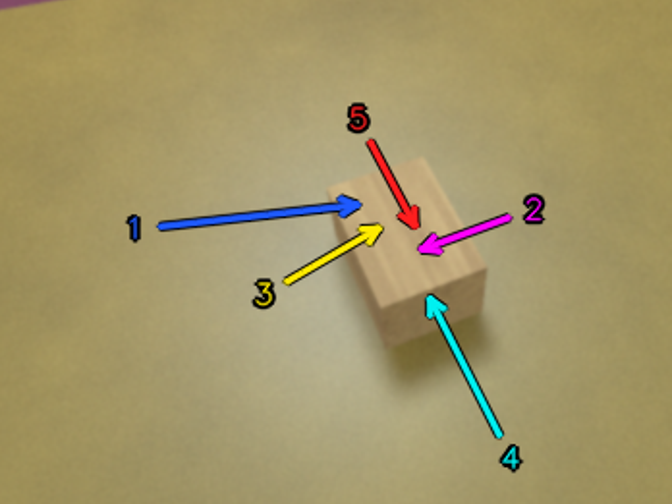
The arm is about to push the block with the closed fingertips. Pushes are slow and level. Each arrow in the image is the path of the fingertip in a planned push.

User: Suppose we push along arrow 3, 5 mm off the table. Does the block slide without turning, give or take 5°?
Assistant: No
